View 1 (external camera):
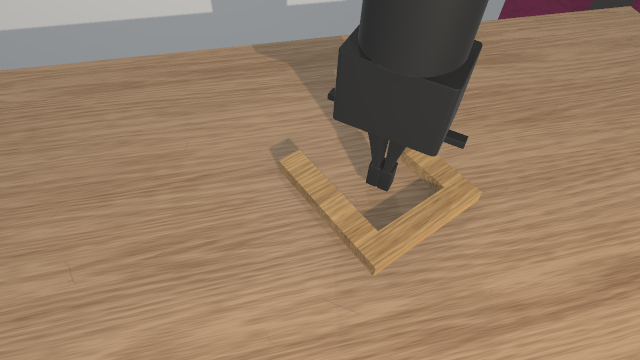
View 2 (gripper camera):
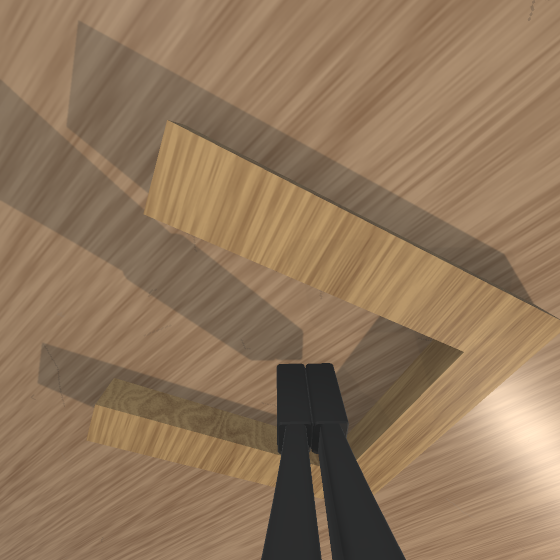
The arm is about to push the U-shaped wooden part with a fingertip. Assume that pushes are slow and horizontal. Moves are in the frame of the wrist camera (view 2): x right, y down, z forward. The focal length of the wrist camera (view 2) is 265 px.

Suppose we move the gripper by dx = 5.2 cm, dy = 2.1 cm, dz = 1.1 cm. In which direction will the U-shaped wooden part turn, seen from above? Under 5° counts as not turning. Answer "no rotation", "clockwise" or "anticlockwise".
no rotation
